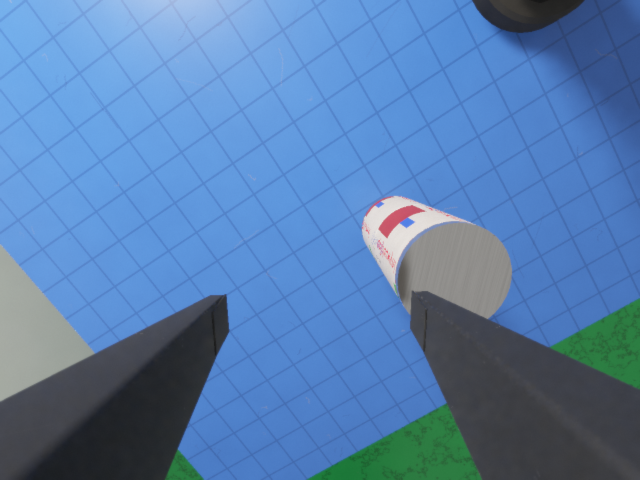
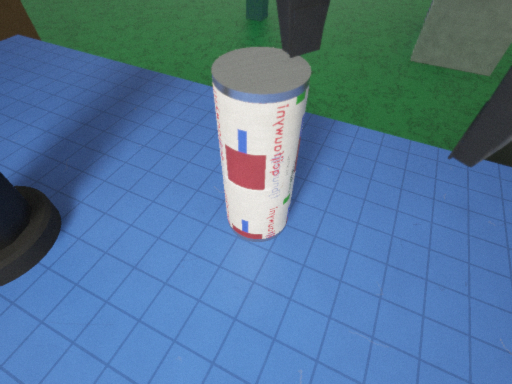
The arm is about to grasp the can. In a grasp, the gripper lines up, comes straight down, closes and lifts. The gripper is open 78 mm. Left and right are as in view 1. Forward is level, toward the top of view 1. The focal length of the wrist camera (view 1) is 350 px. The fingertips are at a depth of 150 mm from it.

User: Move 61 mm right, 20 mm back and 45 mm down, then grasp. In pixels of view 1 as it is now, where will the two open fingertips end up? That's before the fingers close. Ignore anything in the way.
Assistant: (358, 312) and (495, 309)

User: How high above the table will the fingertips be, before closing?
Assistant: 103 mm

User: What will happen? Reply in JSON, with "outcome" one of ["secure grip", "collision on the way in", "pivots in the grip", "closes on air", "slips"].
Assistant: {"outcome": "slips"}
